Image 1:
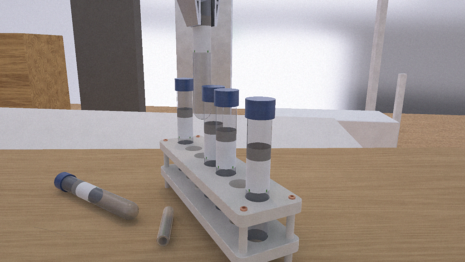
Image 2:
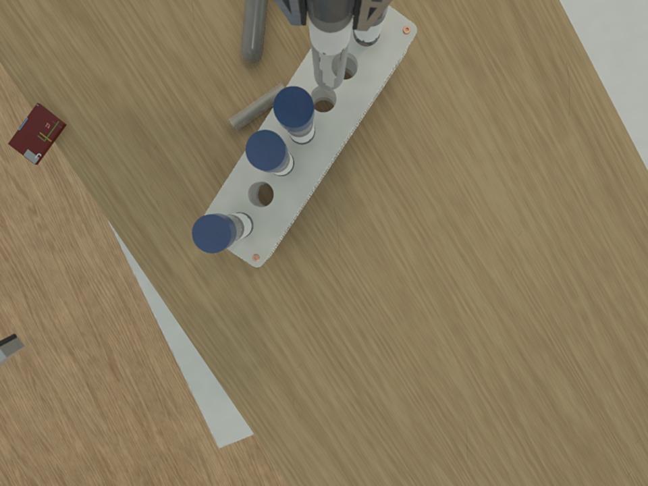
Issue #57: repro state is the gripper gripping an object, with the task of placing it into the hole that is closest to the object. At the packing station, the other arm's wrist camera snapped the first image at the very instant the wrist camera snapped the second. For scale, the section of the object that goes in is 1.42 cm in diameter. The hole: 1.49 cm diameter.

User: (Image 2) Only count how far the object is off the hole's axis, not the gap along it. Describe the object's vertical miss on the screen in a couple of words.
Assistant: Too far up
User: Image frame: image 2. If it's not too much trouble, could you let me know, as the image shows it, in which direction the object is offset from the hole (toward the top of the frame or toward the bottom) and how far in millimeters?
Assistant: Toward the top of the frame, 2.2 mm
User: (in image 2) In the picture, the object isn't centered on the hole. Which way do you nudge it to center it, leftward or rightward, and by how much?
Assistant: Leftward, 3.1 mm
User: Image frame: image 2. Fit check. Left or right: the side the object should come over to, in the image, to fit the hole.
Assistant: Left
